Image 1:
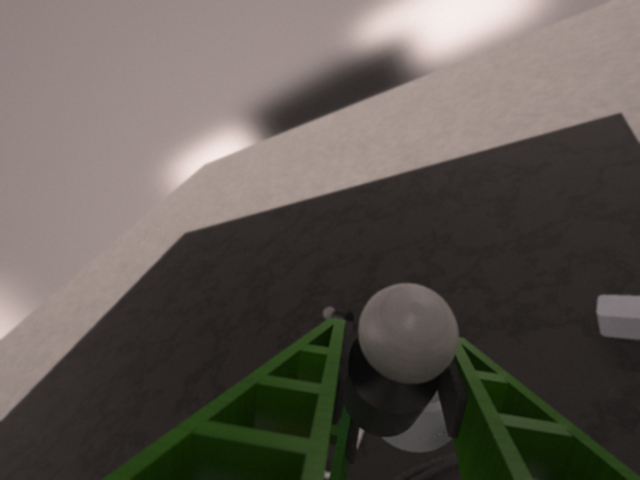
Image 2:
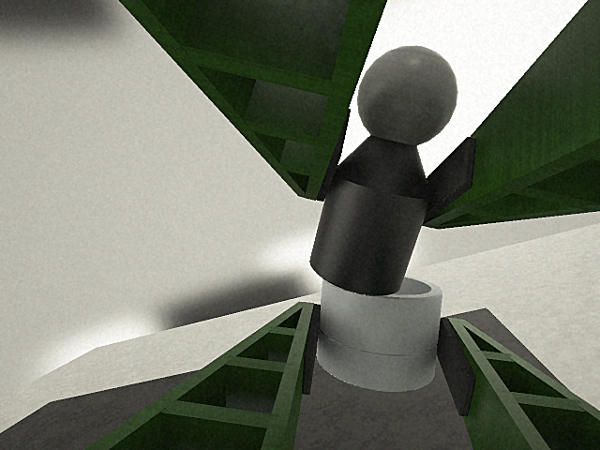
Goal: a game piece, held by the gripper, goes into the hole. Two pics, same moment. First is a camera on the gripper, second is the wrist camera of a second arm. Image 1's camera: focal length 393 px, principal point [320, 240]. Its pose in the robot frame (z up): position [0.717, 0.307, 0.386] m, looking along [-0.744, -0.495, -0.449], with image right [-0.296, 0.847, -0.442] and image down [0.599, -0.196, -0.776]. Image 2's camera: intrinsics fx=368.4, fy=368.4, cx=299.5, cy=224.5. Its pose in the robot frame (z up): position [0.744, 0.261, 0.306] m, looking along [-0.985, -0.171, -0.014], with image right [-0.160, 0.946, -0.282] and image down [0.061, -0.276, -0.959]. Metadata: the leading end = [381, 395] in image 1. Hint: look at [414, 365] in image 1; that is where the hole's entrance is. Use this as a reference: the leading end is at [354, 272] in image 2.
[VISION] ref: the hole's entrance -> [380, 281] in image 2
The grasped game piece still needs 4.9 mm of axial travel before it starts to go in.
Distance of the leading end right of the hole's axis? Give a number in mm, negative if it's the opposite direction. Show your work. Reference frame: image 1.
Leading end at [381, 395], hole at [414, 365]
Gap along the axis ≈ 4.9 mm
Pushed straight in, it lands at [381, 404]
Its miss has a component of 31.9 px left
Scale that way ≈ 3.23 px/mm
Offset = 31.9 / 3.23 = 9.9 mm
So: -9.9
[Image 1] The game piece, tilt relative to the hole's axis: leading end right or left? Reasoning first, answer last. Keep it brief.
Leading end at [381, 395]
50 mm back along its center line: [414, 314]
If it were straight, that would be at [377, 268]
The difference has a component of 38.2 px right
At about 4.85 px/mm, that's 38.2 / 4.85 = 7.9 mm
Its rear end leans asin(7.9 / 50) = 9° that way, so its leading end points left
So: left
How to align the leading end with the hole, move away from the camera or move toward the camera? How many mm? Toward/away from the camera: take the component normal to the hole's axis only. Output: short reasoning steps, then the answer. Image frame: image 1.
Image 1: leading end at [381, 395], hole at [414, 365]
Image 2: leading end at [354, 272], hole at [380, 281]
Let g be the gap along the axis, d the offset away from image 1's camera, and s the offset to the right in image 1
s ≈ -9.9 mm
In image 1 it looks -9.6 mm out along the axis: 0.58 g + 0.81 d + 0.05 s = -9.6
In image 2 it looks 1.5 mm out along the axis: 0.98 g + 0.2 d + 0.04 s = 1.5
Solving: g = 5.0 mm, d = -14.8 mm
So: away, 14.8 mm
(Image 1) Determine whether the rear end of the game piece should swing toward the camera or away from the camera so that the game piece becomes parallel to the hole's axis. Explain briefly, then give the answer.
Leading end at [381, 395]
50 mm back along its center line: [414, 314]
If it were straight, that would be at [377, 268]
The difference has a component of 37.6 px toward the camera
At about 3.36 px/mm, that's 37.6 / 3.36 = 11.2 mm
Its rear end leans asin(11.2 / 50) = 13° that way, so its leading end points away from the camera
So: away
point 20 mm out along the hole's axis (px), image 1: [416, 324]
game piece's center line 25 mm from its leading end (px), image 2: [383, 175]
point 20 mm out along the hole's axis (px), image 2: [386, 212]
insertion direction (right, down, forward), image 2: [-0.07, 0.99, 0.07]
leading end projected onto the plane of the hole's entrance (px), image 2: [352, 292]
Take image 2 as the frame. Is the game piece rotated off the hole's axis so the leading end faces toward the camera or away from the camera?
away
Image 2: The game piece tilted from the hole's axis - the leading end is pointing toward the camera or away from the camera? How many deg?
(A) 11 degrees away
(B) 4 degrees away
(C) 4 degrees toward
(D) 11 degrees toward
A
